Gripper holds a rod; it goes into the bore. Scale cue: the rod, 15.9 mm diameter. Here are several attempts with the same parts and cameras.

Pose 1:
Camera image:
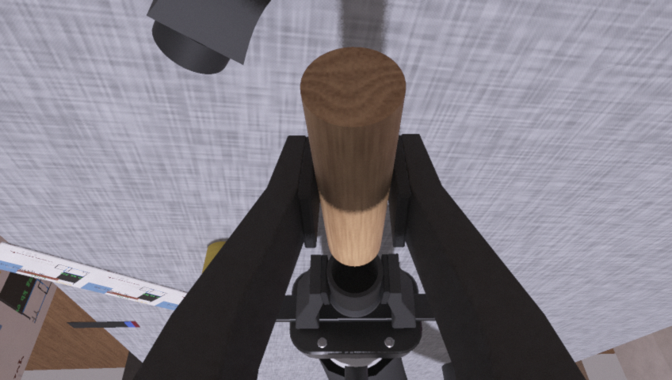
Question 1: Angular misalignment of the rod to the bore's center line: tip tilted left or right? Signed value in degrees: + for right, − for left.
0.0
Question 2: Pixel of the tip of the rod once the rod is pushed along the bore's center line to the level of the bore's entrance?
x=354, y=269
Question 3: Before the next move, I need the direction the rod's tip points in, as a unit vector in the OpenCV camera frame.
[0.03, 0.48, 0.88]
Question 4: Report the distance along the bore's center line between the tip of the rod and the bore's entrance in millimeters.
31 mm

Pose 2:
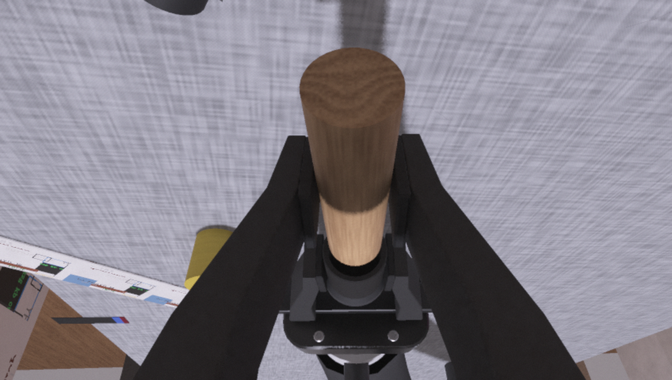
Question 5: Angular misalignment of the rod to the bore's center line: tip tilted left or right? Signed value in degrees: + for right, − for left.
0.2
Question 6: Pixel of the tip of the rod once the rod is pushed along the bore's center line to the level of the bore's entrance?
x=354, y=250
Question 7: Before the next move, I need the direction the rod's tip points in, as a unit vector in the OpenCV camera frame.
[0.03, 0.47, 0.88]
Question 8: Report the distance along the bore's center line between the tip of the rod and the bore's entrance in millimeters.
9 mm

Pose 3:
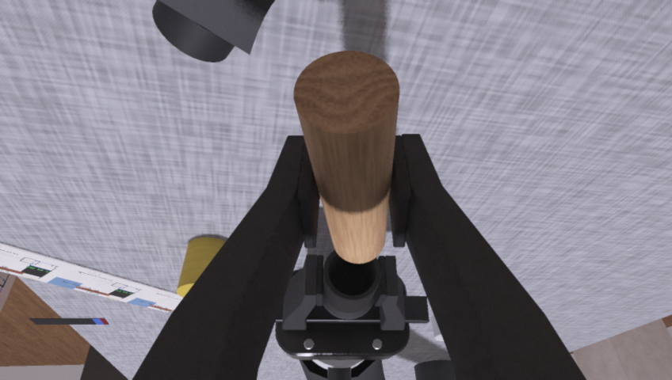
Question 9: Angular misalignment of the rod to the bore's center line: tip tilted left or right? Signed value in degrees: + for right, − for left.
5.8
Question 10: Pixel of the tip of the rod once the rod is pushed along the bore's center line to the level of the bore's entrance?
x=352, y=264
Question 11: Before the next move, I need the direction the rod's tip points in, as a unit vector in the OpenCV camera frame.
[0.06, 0.45, 0.89]
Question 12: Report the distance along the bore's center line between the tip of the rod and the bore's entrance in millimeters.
28 mm

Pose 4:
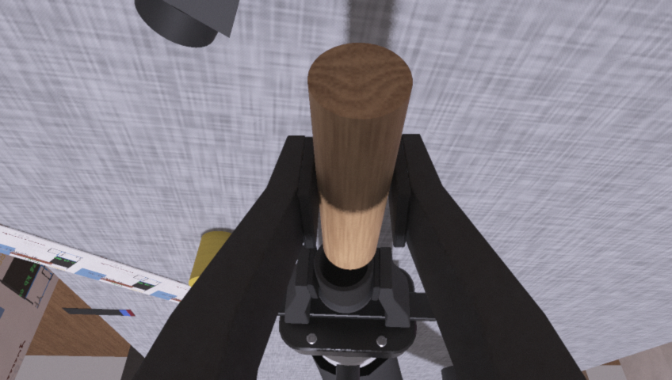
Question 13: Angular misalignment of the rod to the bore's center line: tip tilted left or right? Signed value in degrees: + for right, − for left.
-2.3
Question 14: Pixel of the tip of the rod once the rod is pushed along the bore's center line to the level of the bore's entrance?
x=350, y=265
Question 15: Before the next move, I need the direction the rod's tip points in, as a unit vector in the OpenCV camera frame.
[-0.01, 0.51, 0.86]
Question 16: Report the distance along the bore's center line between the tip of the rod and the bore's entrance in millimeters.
22 mm

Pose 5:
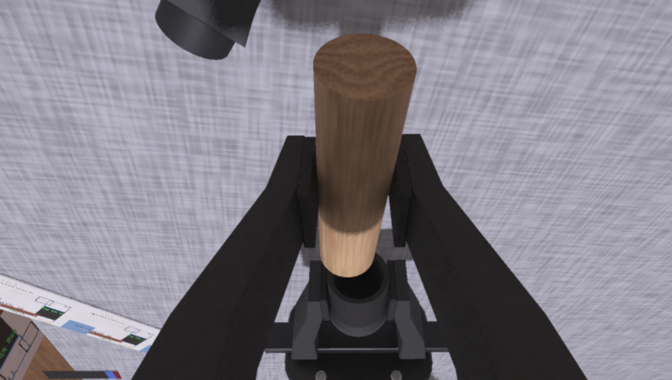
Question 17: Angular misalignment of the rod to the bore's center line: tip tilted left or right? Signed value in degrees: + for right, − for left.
-3.5
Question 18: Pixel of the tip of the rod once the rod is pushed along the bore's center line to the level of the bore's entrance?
x=348, y=279
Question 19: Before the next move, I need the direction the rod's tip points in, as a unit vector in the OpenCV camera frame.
[-0.03, 0.57, 0.82]
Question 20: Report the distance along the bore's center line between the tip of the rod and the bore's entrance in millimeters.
20 mm
